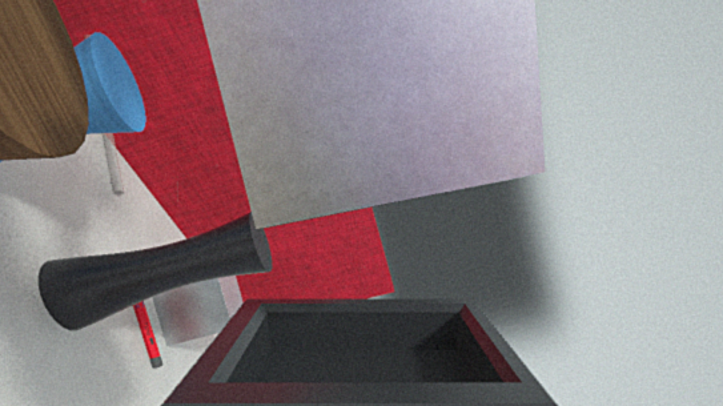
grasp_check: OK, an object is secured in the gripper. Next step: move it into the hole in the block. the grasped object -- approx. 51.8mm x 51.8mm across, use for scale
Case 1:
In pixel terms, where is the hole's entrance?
(364, 334)

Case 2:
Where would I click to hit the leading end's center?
(390, 190)

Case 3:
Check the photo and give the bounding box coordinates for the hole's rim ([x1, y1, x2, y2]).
[221, 305, 508, 378]

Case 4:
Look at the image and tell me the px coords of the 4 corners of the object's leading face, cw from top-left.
(256, 229), (290, 202), (481, 163), (545, 172)

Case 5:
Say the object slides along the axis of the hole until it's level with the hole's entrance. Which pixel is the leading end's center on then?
(387, 329)

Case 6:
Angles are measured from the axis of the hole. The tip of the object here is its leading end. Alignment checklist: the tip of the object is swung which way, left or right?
right

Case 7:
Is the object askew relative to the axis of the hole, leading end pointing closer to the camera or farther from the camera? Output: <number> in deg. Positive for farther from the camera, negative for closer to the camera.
2

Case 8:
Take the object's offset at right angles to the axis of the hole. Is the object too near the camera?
No

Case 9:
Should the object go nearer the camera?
Yes

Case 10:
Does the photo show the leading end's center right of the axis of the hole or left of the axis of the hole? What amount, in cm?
Right, 0.56 cm

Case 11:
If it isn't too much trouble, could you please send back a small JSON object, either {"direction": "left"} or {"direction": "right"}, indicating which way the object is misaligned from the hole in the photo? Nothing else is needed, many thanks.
{"direction": "right"}
